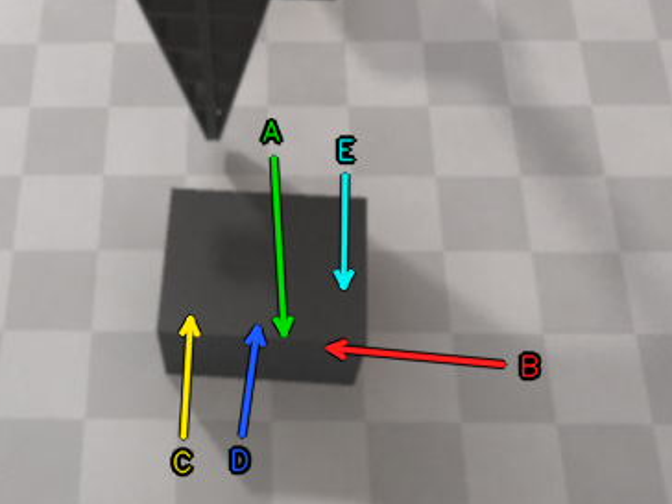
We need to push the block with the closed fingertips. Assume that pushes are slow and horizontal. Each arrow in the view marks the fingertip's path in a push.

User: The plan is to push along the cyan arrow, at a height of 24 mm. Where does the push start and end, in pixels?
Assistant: From [345, 175] to [343, 286]

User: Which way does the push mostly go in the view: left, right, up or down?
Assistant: down

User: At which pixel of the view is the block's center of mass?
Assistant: [263, 288]

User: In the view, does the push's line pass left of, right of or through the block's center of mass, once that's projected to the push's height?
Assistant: Right of it

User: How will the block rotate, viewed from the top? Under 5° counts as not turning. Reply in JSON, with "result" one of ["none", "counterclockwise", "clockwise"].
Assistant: {"result": "clockwise"}
